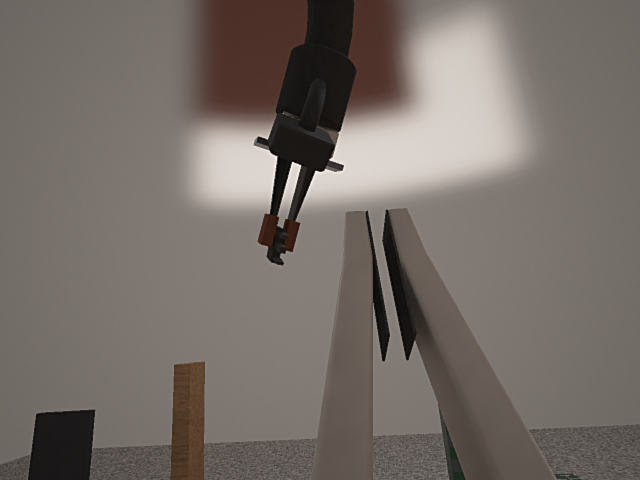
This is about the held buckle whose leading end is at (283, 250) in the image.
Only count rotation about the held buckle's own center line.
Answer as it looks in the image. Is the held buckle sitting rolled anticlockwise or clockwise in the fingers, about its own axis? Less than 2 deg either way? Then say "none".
anticlockwise
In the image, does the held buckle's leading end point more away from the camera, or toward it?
toward
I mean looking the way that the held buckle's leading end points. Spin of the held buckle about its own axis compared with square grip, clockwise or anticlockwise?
clockwise
